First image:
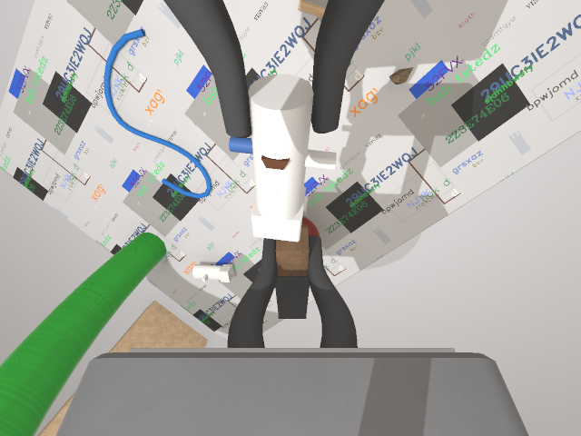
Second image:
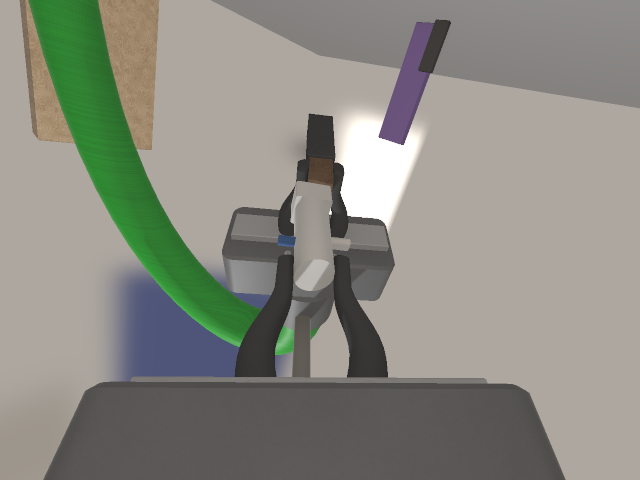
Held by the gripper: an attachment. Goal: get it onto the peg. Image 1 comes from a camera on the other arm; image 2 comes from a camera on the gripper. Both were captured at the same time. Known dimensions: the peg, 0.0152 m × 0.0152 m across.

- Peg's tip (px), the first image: [292, 237]
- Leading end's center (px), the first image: [279, 222]
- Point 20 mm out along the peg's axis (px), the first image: [292, 209]
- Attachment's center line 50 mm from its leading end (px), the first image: [281, 117]
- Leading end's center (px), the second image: [310, 196]
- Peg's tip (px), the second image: [319, 190]
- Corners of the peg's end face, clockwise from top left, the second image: [308, 179], [333, 181], [330, 200], [306, 198]
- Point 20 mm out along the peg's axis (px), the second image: [319, 212]
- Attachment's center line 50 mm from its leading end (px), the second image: [313, 261]
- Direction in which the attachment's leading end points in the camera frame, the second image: [-0.06, -0.72, 0.69]
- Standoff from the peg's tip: 9.3 mm
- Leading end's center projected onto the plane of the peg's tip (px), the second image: [310, 187]
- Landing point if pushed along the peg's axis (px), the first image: [280, 234]

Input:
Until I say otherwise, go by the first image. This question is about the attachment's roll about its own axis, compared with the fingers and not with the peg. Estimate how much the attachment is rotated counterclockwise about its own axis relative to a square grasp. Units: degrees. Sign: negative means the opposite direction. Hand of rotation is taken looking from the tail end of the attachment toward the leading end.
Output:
-12

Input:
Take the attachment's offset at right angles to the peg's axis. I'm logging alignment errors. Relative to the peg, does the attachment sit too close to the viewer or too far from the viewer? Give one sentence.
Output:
It sits too far from the viewer.

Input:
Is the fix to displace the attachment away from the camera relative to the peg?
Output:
No

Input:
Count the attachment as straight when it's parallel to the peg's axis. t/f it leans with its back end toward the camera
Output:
false

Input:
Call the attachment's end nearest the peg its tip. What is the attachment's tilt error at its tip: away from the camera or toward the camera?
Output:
The tip is off by 2° toward the camera.

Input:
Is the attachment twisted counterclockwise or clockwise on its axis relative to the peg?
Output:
Clockwise

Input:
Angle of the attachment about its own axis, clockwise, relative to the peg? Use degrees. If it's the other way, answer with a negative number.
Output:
7

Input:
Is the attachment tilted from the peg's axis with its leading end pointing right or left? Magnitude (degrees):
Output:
Left, 3 degrees

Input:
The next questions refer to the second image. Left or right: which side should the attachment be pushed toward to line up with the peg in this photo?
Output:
right

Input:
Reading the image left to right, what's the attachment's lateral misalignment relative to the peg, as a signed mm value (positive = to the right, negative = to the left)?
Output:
-5.6 mm
